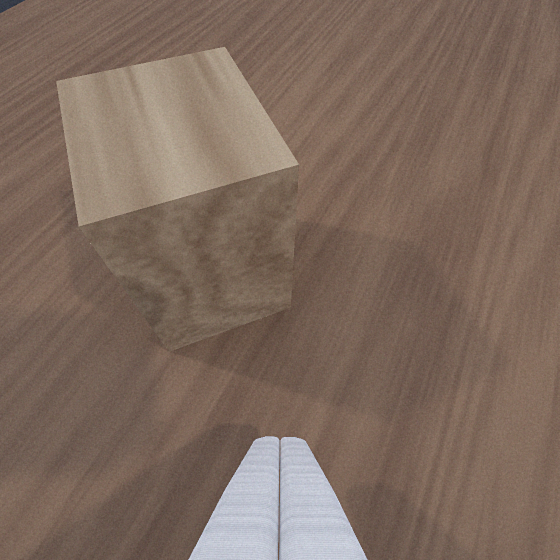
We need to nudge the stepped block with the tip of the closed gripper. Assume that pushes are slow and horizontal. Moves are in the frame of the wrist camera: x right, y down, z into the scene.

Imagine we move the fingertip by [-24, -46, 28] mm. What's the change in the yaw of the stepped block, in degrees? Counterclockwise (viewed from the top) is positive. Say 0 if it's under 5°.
0
